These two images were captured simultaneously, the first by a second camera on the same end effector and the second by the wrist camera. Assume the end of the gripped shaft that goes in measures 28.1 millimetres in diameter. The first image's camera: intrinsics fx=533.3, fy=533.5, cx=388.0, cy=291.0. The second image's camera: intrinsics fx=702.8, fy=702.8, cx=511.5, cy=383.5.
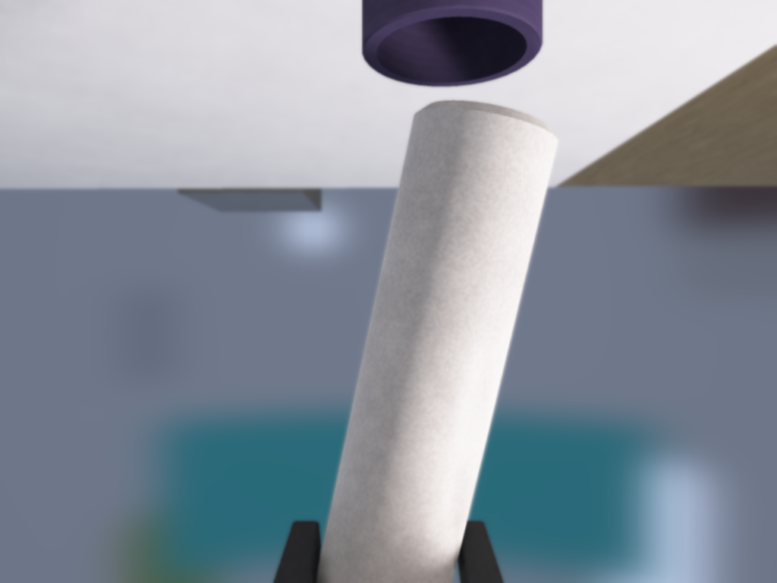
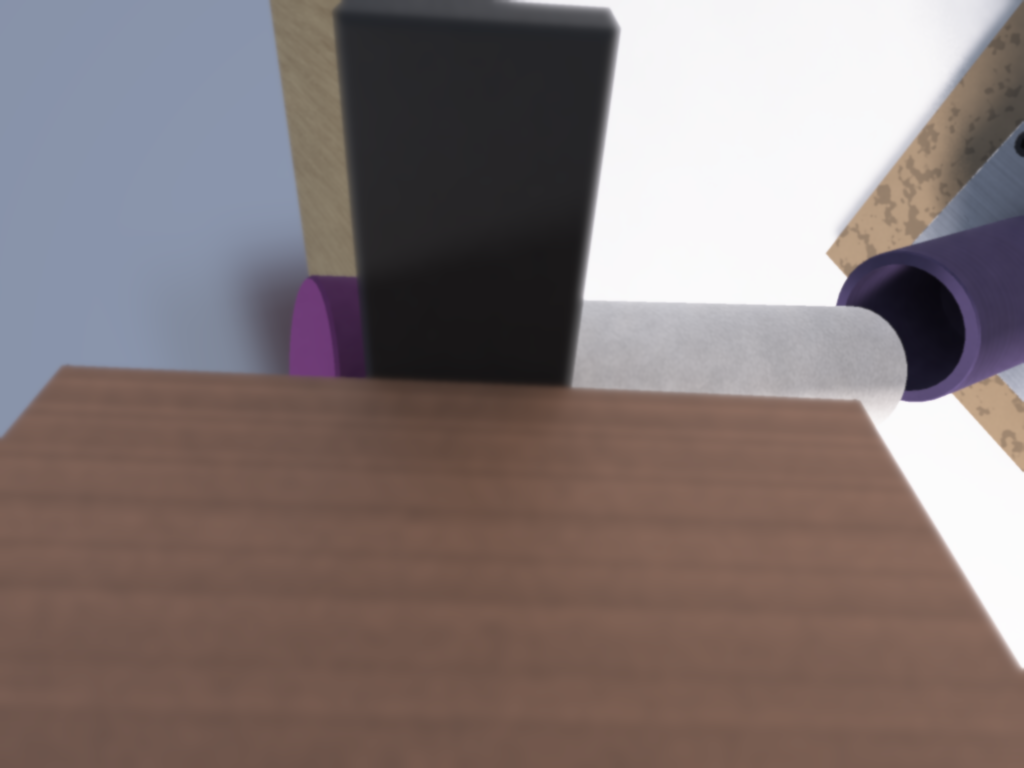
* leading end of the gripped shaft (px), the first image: (486, 120)
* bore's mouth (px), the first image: (450, 54)
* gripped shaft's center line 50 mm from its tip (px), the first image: (430, 366)
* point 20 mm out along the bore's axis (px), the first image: (450, 156)
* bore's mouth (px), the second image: (899, 328)
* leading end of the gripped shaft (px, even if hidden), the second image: (852, 370)
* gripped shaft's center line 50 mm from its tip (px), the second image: (677, 376)
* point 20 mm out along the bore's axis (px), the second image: (838, 349)
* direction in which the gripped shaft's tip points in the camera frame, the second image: [0.89, -0.03, 0.46]
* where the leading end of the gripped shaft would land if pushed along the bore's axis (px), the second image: (891, 355)
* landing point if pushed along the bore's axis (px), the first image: (486, 52)
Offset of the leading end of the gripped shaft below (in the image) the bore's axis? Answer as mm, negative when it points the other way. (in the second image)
5
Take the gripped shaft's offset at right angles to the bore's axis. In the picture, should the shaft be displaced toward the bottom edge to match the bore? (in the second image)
No
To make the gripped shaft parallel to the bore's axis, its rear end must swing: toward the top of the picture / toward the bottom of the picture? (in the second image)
down
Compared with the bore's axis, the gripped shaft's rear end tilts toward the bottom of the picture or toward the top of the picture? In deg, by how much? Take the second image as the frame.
up, 12°
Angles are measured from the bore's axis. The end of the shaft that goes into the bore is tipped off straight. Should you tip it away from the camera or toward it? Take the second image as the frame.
toward
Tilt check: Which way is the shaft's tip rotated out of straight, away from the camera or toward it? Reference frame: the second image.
The tip is rotated 6° away from the camera.
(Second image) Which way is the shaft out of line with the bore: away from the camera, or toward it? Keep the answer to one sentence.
It is out of line away from the camera.
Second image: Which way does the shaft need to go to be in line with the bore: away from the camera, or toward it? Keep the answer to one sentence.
It needs to go toward the camera.
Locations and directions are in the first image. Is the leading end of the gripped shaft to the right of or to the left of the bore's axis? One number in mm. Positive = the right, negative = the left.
7
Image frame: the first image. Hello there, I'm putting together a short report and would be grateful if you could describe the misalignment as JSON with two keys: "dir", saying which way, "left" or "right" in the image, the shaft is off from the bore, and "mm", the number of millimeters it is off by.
{"dir": "right", "mm": 7}
